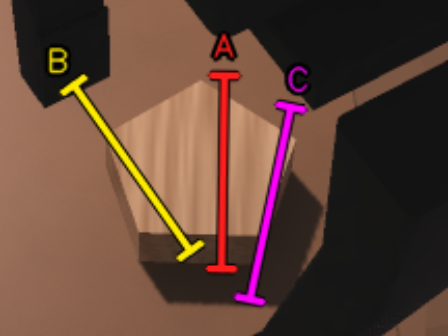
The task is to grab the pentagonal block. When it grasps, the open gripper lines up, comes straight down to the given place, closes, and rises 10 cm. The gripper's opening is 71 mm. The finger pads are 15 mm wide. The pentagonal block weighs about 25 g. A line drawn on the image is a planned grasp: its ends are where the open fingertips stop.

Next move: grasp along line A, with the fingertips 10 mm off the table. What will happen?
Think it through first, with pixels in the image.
Open fingertips: (221, 268) and (224, 75)
Way in: clear.
The fingers overlap it by 8 mm from their tips.
Width at the pads: 55 mm
Once gripped, the pads press on it about 20° from head-on.
Weight: about 25 g
Center of mass: (199, 178), 7 mm horizontally from the middle of where it's gripped
The pads can hold that.
Answer: It's held firmly, and lifts cleanly.
